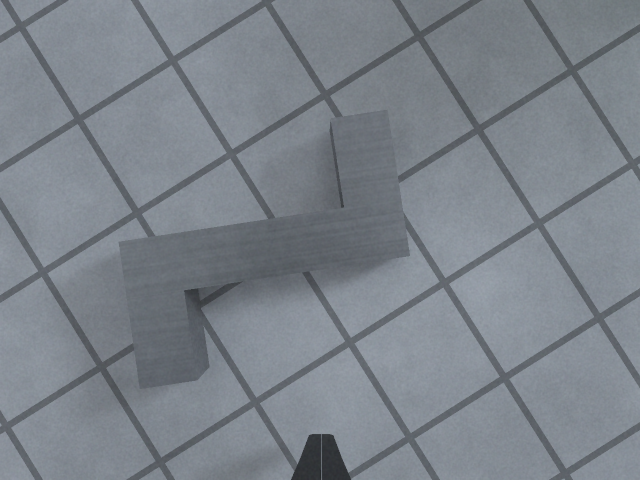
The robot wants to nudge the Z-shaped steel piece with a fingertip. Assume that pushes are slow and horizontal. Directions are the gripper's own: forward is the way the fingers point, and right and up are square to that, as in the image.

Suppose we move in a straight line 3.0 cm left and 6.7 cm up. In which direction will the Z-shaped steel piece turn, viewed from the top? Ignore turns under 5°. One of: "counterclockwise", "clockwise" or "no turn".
clockwise

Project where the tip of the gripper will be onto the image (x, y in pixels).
(229, 232)

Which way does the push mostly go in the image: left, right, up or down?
up

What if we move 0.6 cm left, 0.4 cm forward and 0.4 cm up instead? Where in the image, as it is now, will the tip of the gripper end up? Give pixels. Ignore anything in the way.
(304, 422)

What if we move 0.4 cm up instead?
(321, 426)

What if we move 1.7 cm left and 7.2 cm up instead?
(269, 216)
